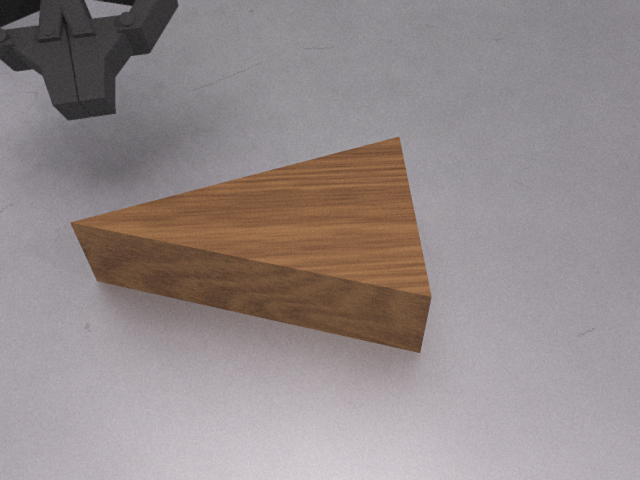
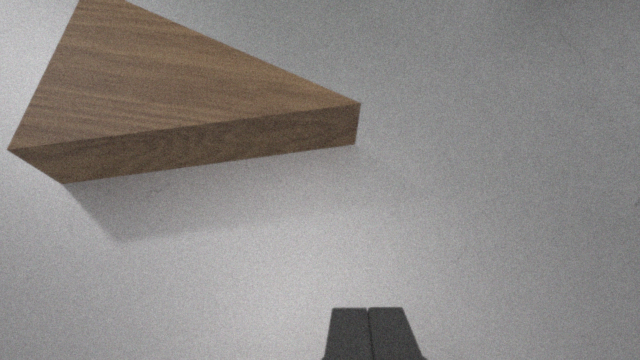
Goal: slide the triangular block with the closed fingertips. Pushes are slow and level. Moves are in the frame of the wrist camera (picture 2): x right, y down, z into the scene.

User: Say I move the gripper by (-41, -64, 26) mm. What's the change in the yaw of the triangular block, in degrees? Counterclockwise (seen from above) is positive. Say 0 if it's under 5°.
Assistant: 20
